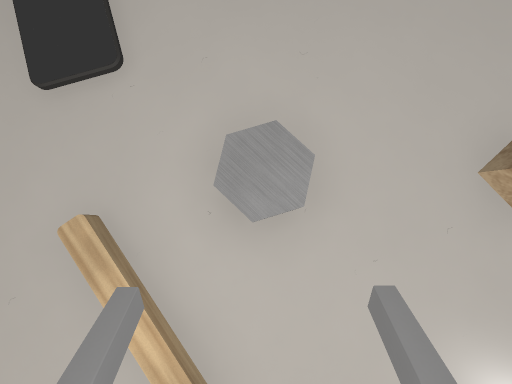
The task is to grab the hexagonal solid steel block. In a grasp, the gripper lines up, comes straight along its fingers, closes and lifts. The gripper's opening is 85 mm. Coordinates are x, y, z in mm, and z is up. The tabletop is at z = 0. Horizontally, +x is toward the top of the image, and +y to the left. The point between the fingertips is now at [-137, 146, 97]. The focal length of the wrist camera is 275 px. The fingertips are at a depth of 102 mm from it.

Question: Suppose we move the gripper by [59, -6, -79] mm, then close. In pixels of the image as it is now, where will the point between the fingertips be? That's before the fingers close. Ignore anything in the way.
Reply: [264, 176]

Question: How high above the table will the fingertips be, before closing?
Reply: 19 mm

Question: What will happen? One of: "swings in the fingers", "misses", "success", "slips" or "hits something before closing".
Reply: success
